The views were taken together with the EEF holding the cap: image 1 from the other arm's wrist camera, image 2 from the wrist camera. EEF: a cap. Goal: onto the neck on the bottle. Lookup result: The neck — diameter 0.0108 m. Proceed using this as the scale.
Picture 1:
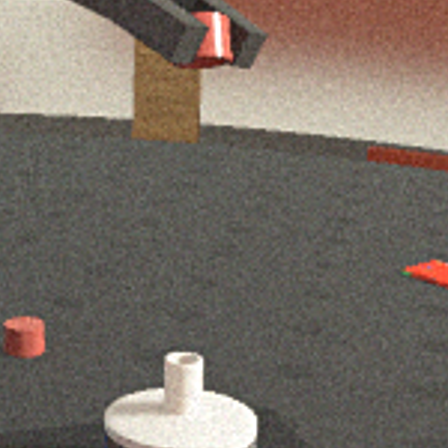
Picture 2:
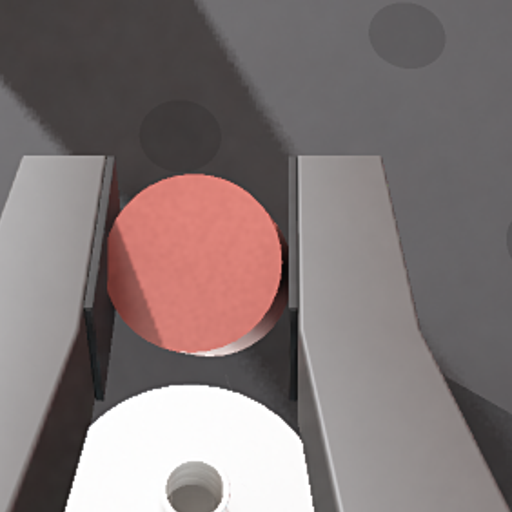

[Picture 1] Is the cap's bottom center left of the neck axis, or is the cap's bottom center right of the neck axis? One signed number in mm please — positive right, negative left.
1.0
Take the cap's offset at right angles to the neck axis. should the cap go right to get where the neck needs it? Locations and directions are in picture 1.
no
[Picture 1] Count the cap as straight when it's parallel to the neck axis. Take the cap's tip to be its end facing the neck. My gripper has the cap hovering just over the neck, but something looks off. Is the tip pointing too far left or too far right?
Too far right.
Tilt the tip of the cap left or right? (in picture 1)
Left
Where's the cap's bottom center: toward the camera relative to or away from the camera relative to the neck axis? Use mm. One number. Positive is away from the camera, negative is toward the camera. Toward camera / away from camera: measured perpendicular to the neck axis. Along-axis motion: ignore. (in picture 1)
1.4
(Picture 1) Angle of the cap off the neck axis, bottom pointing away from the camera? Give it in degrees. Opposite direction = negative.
-19
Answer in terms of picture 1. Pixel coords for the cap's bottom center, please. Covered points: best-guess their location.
(201, 62)
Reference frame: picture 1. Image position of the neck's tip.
(184, 358)
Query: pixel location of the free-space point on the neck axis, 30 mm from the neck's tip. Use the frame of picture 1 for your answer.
(188, 258)
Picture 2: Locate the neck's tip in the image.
(194, 489)
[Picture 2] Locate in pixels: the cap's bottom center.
(211, 274)
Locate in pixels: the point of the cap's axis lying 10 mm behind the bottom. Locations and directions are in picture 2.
(195, 264)
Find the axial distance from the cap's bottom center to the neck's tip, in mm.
85.0 mm
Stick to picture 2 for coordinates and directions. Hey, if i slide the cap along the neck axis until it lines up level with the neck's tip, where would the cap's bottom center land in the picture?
(183, 489)
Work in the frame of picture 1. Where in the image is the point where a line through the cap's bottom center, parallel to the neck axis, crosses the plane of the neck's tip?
(187, 357)
